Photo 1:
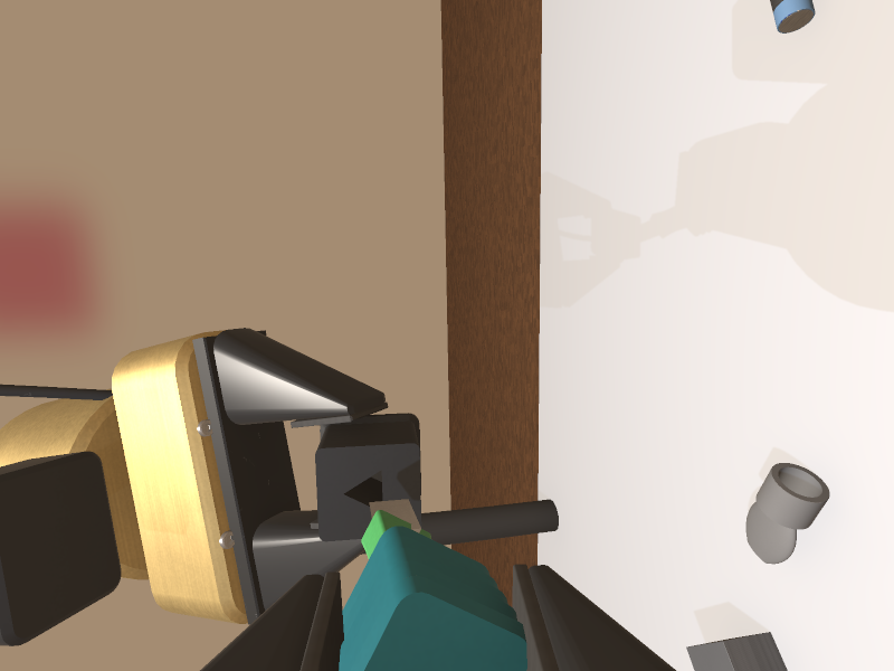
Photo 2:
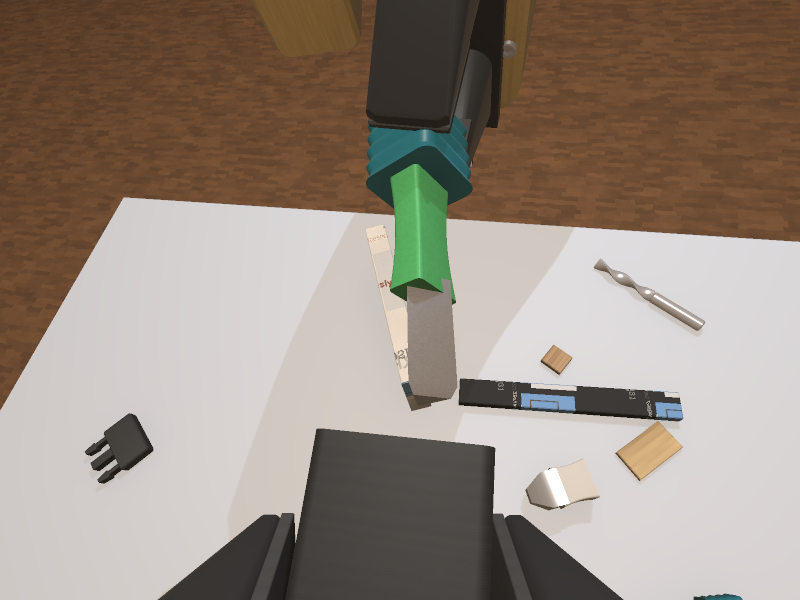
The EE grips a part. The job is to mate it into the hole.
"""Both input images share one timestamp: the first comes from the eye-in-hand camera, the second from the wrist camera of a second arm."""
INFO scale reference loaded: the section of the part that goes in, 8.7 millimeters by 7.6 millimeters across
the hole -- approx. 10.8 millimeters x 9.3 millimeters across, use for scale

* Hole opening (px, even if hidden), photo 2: (412, 447)
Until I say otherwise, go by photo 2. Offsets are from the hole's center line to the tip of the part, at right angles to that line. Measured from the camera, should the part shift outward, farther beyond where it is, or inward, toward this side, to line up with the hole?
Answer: Inward
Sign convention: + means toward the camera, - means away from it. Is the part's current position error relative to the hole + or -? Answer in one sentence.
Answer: The error is -.
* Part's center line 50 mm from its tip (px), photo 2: (419, 171)
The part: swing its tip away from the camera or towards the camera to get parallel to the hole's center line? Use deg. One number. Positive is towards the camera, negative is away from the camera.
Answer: -5
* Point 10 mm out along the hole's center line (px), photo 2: (419, 381)
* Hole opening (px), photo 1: (369, 492)
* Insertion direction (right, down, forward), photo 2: [-0.12, 0.92, -0.39]
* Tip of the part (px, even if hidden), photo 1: (388, 509)
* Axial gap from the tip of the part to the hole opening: 8.1 mm
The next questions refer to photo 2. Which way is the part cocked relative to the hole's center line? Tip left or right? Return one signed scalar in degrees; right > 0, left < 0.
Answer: 7
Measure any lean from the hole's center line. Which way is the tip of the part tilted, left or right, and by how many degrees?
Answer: Right, 7 degrees
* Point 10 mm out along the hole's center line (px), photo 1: (368, 510)
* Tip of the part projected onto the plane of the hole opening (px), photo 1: (388, 495)
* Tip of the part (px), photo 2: (427, 400)
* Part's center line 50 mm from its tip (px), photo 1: (419, 619)
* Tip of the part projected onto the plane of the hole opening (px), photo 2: (422, 451)
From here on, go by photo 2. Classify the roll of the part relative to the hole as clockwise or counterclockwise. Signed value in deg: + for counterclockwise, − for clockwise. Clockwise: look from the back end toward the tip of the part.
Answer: -31
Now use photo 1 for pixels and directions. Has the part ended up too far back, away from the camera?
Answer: Yes
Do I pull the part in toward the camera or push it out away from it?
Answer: Pull it in toward the camera, 0.7 mm.
